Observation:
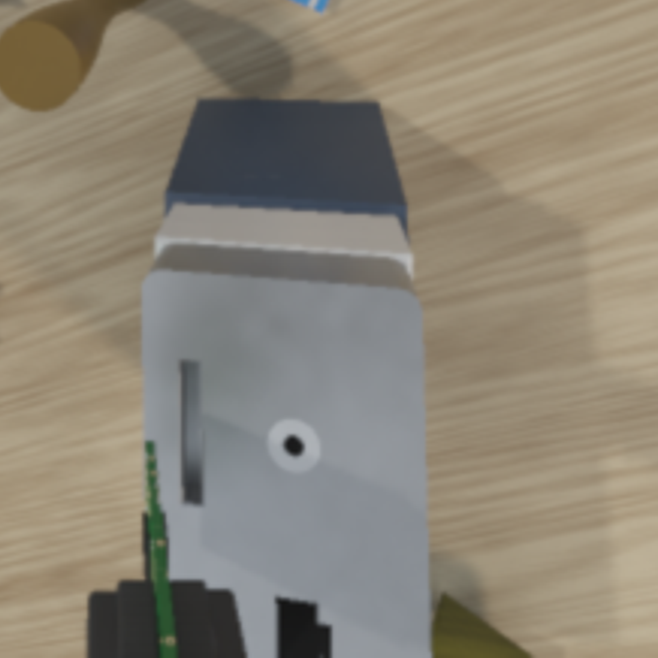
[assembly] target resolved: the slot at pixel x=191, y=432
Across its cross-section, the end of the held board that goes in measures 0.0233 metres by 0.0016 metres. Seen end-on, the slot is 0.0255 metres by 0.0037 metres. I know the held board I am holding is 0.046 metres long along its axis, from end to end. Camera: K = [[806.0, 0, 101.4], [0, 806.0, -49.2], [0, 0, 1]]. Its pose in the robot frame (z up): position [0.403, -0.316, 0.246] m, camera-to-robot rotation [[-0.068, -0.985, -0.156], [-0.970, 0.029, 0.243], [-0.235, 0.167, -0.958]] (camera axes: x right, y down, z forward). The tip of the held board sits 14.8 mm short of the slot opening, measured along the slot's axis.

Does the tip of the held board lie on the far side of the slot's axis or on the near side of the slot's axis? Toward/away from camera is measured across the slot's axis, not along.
Far side

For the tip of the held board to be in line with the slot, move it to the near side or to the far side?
Near side

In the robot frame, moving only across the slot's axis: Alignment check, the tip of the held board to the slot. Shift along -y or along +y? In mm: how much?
-y, 4.9 mm

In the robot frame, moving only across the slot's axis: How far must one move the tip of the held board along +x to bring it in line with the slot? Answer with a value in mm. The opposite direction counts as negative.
5.1

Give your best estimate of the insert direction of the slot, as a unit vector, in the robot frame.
[-0.20, 0.00, -0.98]

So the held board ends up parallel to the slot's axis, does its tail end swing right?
No

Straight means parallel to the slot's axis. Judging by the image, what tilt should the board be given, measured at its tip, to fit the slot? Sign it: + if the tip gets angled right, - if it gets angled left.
14°
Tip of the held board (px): (150, 510)
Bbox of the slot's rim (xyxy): [179, 360, 202, 505]
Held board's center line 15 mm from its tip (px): (156, 579)
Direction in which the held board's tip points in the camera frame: [0.00, 0.01, 1.00]
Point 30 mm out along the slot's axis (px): (163, 544)
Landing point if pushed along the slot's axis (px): (165, 458)
